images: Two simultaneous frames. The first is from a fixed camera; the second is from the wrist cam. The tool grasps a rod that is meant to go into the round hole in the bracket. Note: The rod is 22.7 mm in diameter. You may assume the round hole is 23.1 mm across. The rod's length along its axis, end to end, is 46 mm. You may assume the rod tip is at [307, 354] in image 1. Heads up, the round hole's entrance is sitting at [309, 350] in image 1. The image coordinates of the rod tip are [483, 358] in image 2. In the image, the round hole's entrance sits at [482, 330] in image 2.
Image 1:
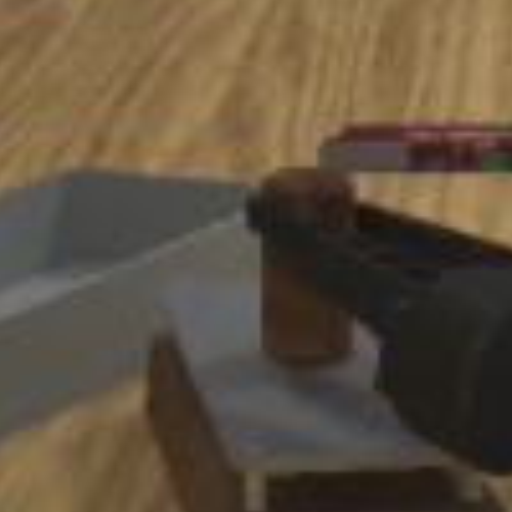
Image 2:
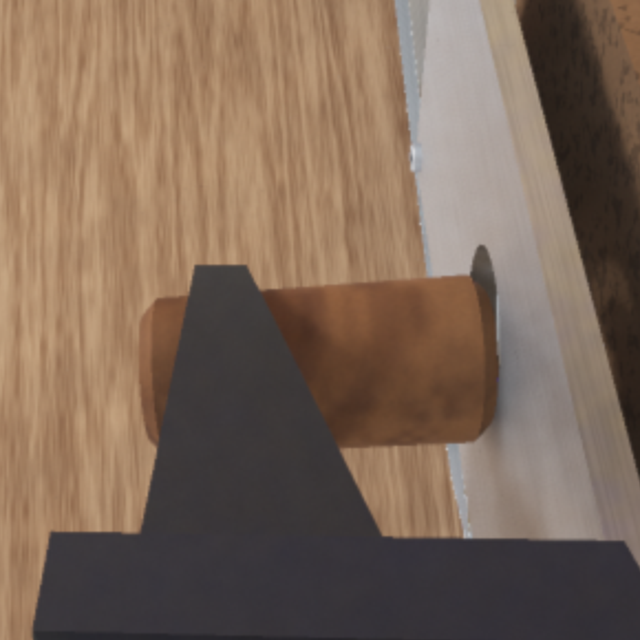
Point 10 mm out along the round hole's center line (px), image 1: [309, 312]
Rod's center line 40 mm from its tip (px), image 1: [309, 198]
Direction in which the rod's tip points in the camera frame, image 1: [-0.08, 0.92, 0.38]
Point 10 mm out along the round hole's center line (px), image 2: [406, 335]
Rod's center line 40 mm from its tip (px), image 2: [188, 376]
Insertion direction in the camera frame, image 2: [0.98, -0.05, -0.19]
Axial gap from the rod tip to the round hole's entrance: 0 mm
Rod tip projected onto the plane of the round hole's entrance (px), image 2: [485, 358]
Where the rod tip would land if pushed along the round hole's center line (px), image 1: [307, 355]
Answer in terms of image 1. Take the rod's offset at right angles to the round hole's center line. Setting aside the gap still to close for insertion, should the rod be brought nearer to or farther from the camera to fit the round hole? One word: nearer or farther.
farther
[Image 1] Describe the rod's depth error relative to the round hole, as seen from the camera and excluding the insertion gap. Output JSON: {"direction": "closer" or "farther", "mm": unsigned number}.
{"direction": "closer", "mm": 4}
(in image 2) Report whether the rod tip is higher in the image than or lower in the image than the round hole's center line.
Lower
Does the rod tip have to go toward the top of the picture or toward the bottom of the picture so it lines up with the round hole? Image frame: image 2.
Up
